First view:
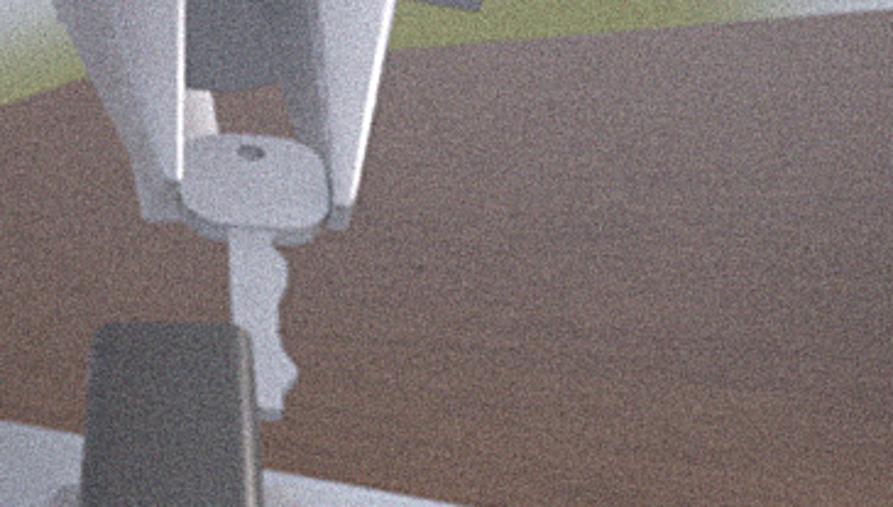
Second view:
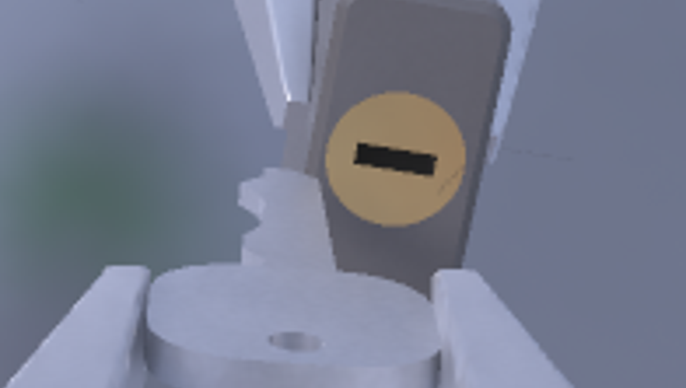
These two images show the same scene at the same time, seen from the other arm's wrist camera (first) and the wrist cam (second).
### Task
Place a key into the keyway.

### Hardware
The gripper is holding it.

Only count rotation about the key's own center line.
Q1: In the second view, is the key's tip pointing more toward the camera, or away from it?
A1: away
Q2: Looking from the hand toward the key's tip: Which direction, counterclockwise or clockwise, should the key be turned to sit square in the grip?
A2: counterclockwise
